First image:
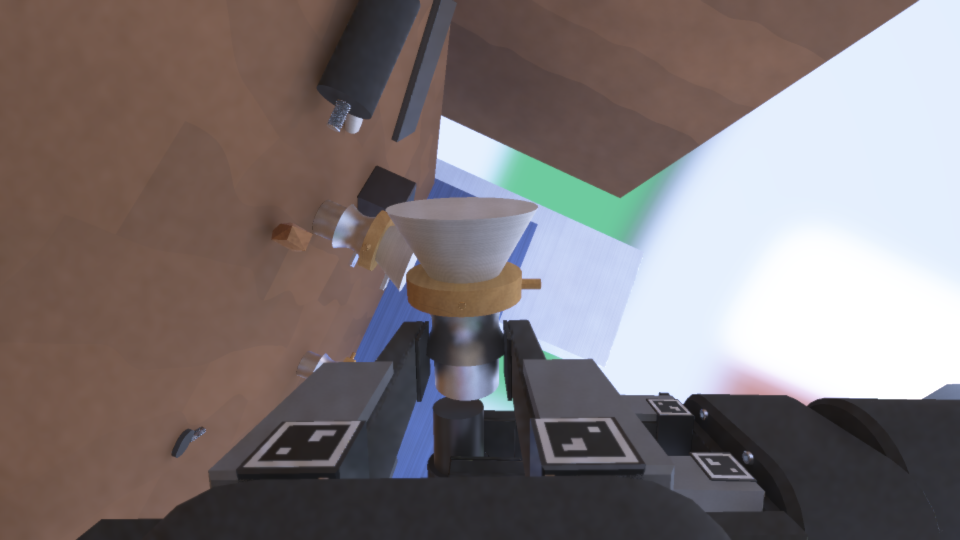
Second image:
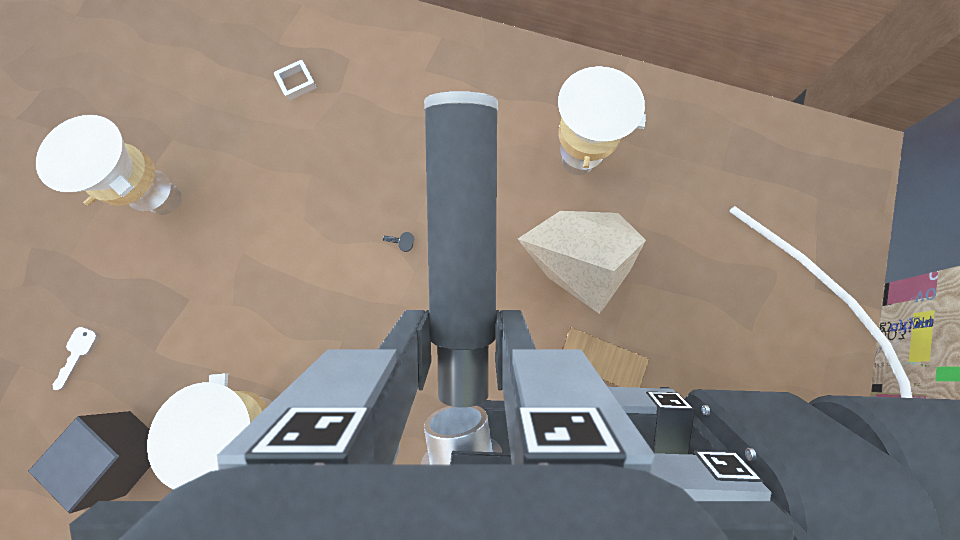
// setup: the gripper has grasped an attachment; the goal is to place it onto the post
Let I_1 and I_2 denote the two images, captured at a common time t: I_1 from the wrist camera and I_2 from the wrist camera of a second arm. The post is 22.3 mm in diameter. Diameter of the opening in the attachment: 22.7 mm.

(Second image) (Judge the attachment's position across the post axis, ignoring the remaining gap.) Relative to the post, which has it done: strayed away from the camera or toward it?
toward
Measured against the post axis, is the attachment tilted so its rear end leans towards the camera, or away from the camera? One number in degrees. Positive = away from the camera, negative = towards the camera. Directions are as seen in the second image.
0.0
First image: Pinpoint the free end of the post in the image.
[458, 406]
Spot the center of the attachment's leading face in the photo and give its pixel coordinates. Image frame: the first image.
[467, 382]
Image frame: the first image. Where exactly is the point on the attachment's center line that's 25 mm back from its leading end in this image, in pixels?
[465, 330]
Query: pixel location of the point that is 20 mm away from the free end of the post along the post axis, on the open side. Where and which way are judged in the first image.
[457, 362]
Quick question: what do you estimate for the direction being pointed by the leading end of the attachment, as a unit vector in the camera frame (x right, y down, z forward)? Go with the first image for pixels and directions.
[0.02, 0.96, 0.29]
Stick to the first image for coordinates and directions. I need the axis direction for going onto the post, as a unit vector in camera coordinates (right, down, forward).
[0.01, 0.99, 0.16]
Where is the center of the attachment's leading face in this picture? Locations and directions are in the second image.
[455, 419]
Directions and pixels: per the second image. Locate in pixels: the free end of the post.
[463, 395]
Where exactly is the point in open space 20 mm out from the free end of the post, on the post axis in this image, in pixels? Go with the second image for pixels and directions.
[463, 436]
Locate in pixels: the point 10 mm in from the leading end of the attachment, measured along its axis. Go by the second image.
[458, 440]
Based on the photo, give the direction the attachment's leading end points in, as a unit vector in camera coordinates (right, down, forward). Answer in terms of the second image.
[-0.13, -0.98, -0.18]
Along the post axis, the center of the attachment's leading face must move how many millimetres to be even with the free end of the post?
9.7 mm
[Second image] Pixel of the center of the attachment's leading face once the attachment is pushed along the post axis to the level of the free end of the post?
[455, 399]
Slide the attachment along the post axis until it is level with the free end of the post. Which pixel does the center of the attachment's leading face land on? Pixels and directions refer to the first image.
[467, 402]
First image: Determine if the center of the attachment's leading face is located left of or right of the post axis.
right
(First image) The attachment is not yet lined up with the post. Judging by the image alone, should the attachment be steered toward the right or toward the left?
Toward the left
